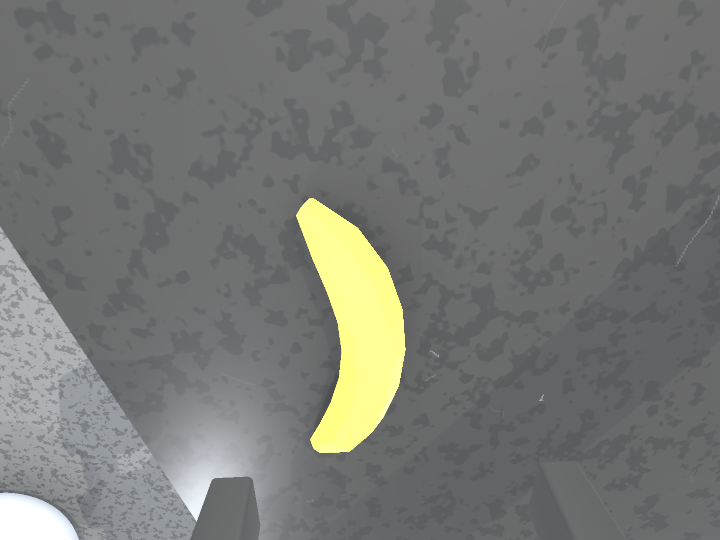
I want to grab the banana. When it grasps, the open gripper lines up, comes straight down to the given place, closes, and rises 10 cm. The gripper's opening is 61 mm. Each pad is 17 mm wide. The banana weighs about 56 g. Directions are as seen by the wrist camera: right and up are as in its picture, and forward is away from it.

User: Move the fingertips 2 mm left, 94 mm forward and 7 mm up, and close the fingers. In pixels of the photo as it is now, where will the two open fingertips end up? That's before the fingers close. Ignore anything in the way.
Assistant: [300, 376] and [446, 370]

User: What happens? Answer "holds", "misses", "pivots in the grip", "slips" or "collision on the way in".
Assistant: misses

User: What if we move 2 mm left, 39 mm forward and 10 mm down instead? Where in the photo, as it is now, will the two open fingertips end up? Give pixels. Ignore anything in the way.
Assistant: [278, 474] and [480, 464]

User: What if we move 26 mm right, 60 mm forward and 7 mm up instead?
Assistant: [369, 397] and [544, 389]

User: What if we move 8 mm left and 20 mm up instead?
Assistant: [221, 411] and [497, 399]

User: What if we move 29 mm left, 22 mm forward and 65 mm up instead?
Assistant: [163, 215] and [393, 208]

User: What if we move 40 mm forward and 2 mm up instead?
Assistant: [285, 432] and [485, 423]

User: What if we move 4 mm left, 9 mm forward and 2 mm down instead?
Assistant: [249, 494] and [504, 481]
